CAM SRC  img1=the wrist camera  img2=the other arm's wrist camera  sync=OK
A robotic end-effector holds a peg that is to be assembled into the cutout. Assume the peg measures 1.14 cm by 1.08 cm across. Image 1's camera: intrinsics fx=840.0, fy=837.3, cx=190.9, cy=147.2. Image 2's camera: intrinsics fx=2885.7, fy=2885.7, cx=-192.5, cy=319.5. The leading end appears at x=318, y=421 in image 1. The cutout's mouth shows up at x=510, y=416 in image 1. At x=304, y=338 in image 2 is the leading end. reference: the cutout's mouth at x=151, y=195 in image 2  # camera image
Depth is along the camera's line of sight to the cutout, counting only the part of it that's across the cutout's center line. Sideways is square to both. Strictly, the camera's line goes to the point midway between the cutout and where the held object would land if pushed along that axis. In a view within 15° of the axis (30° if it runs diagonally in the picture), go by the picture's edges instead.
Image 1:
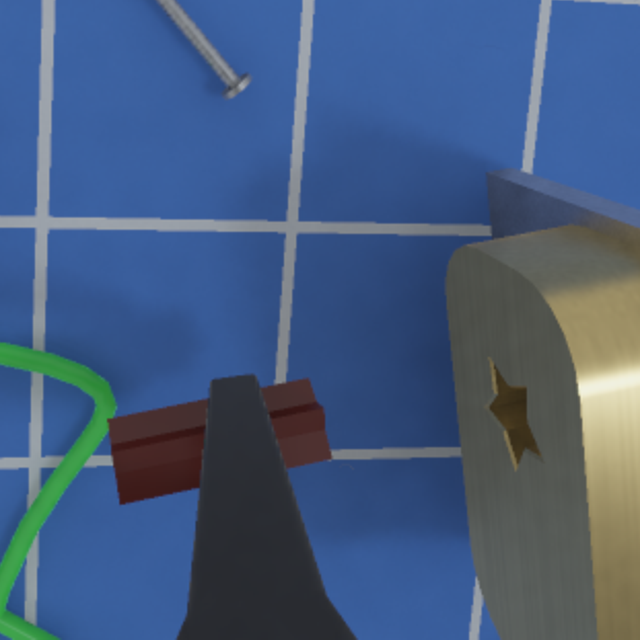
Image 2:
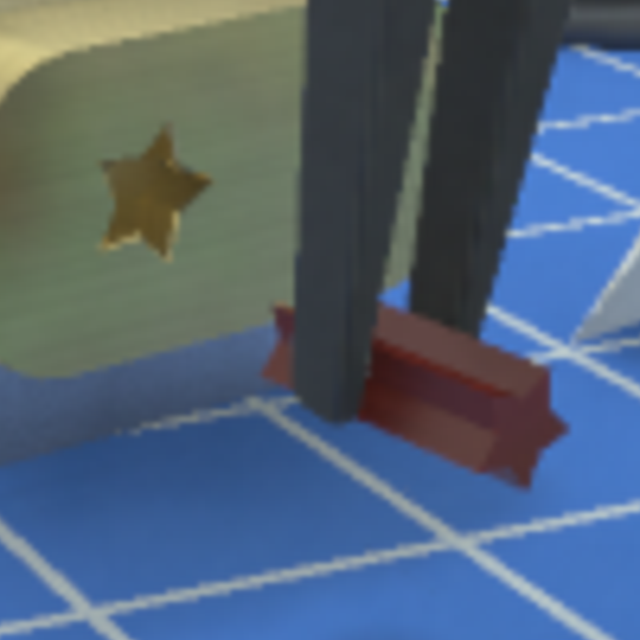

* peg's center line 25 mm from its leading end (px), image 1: x=141, y=458
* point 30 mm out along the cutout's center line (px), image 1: x=293, y=464
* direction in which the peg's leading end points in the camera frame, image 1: [0.98, -0.17, 0.12]
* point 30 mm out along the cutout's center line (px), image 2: x=354, y=272
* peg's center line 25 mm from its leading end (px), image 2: x=493, y=419
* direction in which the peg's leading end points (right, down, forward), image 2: [-0.53, -0.28, 0.80]
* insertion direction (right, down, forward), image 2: [-0.53, -0.27, 0.80]
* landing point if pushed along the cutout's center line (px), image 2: x=146, y=272
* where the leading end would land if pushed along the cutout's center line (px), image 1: x=481, y=386
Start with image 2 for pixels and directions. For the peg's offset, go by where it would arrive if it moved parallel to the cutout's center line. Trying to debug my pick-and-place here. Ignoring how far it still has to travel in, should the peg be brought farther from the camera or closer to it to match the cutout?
Closer
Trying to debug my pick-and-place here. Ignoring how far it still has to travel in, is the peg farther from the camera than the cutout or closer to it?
Farther
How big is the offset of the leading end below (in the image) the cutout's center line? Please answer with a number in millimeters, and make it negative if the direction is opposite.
7.4
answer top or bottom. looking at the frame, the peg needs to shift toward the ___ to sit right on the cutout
top
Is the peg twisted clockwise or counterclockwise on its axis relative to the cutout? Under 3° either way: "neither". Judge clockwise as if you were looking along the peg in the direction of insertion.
clockwise
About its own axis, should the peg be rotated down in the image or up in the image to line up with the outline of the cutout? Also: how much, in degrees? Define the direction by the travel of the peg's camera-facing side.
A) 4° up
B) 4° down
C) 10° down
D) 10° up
C
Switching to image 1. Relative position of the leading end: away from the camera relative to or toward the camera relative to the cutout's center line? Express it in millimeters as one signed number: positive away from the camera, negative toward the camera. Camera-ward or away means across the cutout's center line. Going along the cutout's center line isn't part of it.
6.6
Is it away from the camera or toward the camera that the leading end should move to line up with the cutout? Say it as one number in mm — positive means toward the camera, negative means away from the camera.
6.6
